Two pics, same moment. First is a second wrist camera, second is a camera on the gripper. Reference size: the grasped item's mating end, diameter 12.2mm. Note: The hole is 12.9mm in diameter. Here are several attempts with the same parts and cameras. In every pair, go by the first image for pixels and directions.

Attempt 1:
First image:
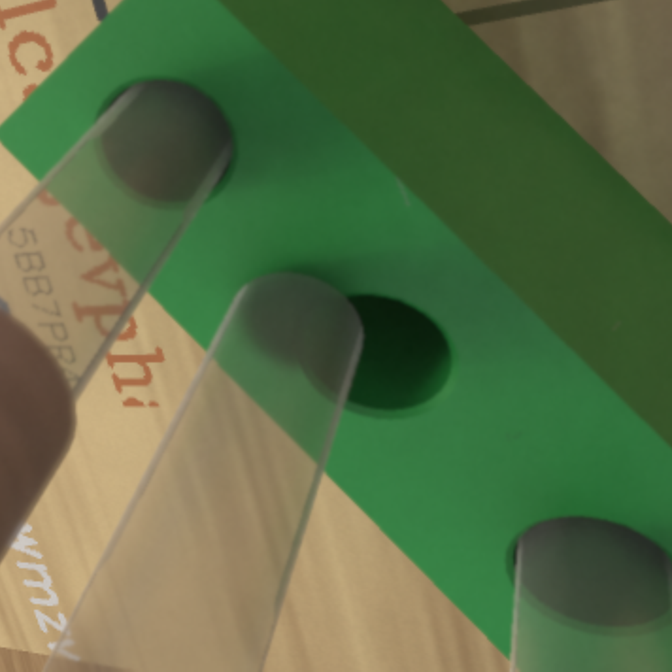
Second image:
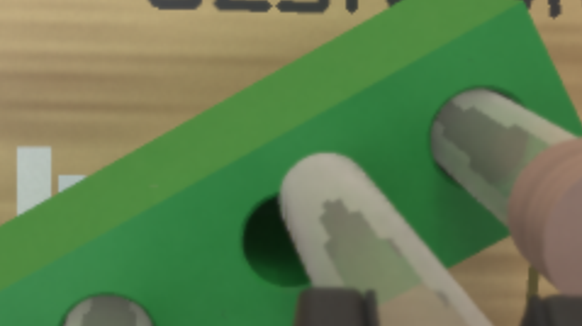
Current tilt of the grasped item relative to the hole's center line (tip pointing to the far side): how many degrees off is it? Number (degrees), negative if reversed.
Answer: 0
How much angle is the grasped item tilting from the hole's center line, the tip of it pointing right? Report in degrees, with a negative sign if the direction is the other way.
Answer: 0

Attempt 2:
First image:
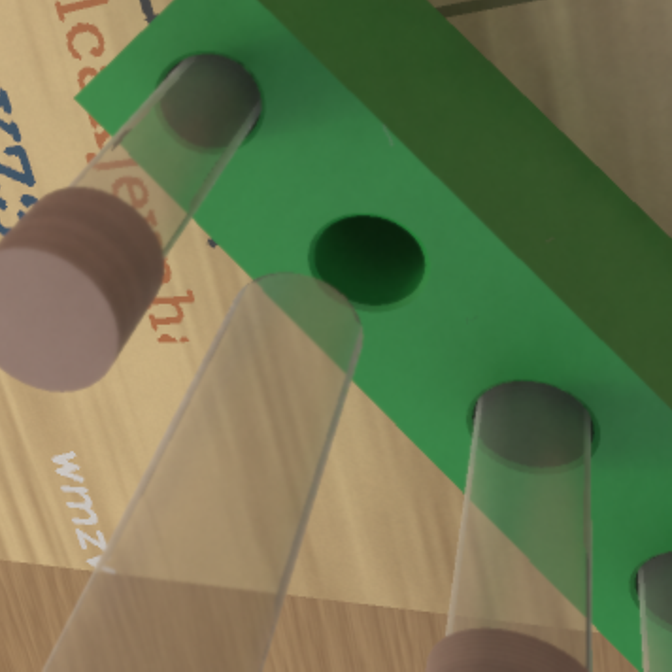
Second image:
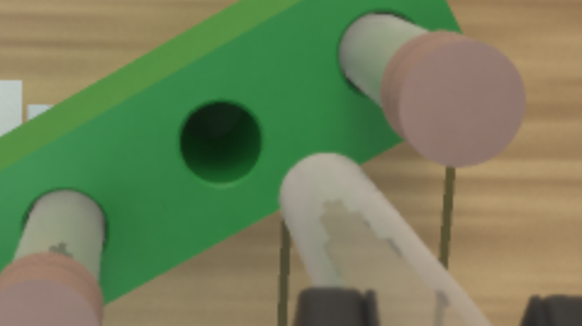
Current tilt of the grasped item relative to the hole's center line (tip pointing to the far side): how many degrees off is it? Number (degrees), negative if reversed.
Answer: 0
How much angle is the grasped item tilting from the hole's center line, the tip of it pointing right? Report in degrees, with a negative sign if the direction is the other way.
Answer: 0

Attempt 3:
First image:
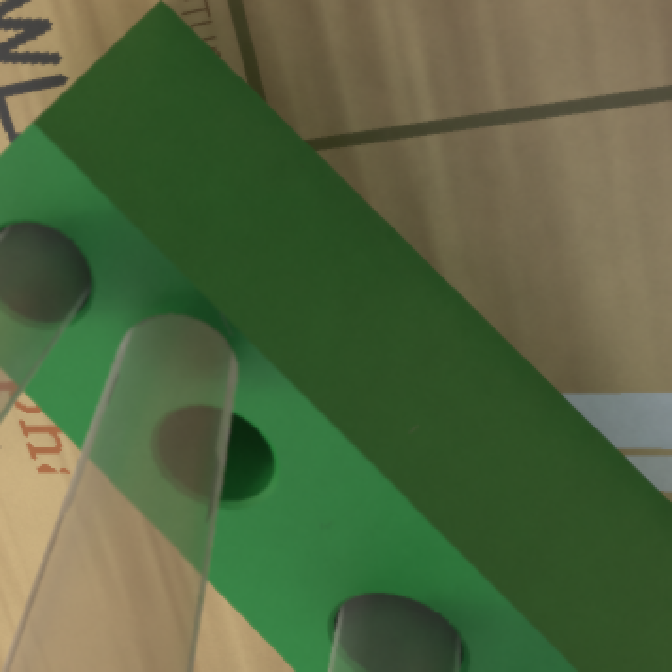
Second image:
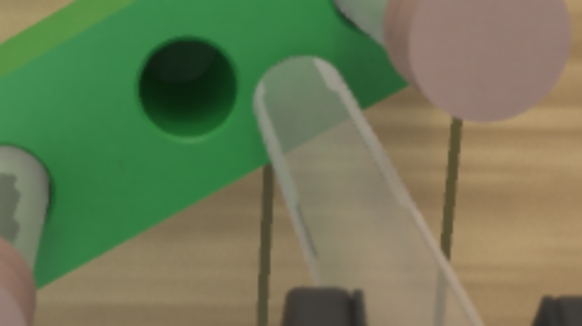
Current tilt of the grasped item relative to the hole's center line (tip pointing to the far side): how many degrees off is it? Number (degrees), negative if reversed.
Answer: +6
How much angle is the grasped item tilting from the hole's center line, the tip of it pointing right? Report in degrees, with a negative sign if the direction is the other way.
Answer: -6

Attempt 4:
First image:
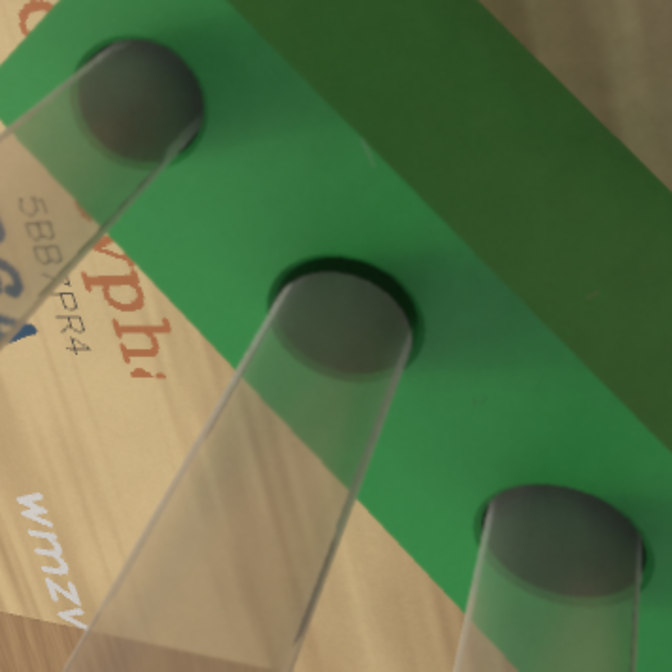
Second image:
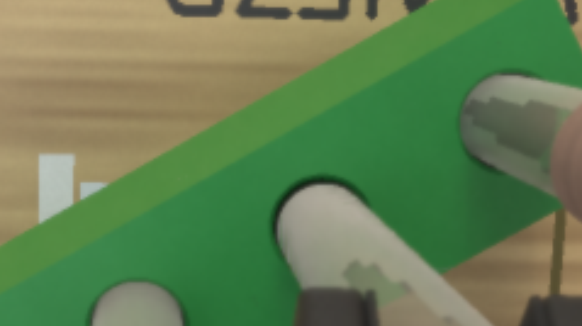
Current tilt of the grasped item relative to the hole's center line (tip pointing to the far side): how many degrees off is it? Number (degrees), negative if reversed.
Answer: 0
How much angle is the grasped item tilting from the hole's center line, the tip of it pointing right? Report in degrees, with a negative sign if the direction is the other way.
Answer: 0

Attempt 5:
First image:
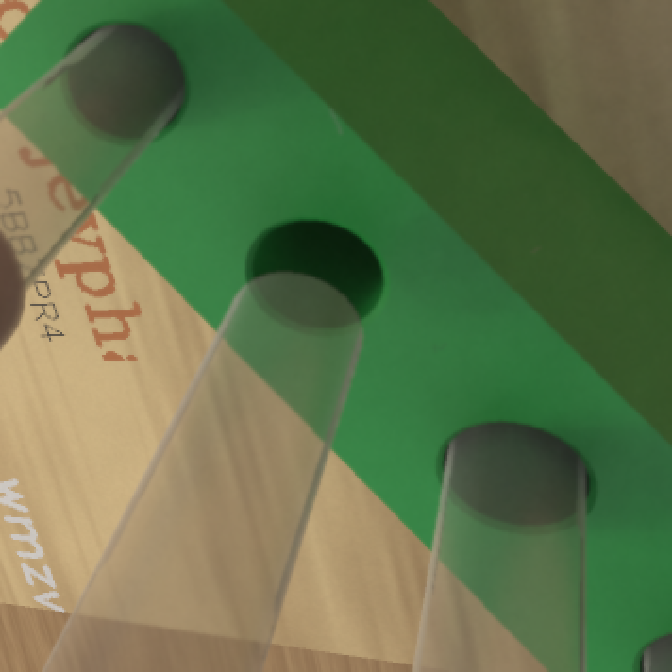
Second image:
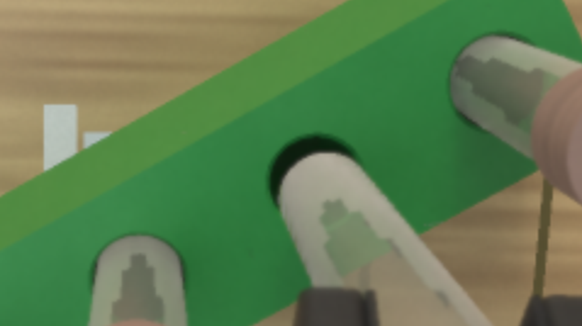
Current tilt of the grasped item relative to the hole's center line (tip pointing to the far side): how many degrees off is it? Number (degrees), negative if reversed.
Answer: 0
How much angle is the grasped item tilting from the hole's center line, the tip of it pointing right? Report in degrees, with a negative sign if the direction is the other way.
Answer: 0
